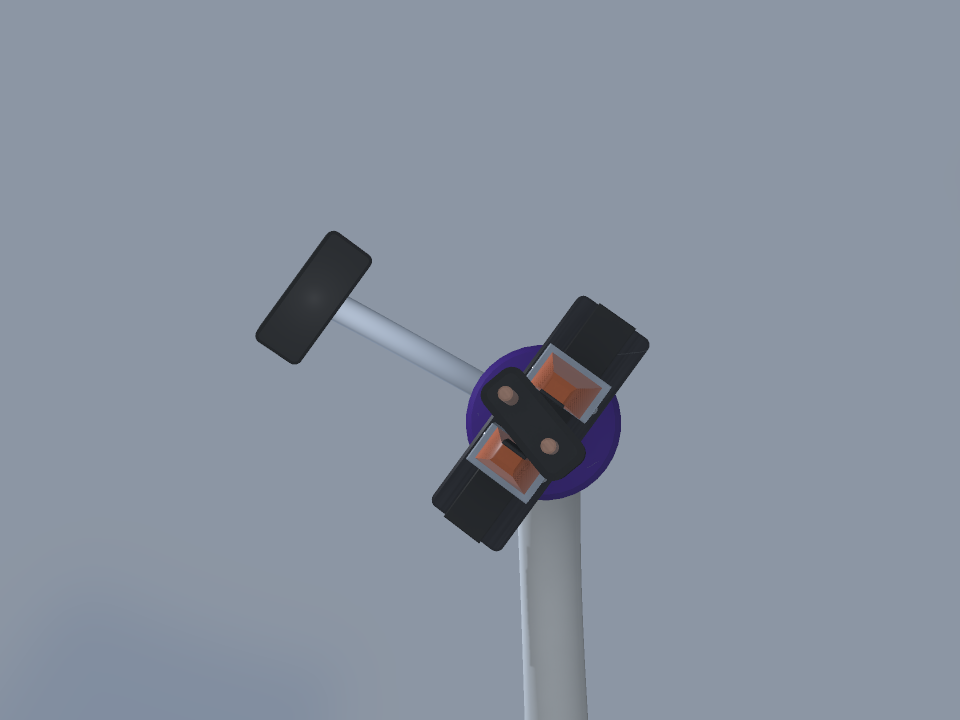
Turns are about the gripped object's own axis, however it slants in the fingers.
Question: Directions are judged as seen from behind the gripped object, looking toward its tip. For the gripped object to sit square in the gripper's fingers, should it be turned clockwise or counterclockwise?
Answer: clockwise
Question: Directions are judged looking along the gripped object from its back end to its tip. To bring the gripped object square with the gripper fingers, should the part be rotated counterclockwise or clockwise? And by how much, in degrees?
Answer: clockwise, 14.1°
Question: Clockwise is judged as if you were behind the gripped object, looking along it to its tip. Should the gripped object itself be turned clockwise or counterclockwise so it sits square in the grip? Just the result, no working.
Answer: clockwise
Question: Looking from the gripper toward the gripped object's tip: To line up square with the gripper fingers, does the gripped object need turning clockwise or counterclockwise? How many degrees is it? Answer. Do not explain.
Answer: clockwise, 14.1°
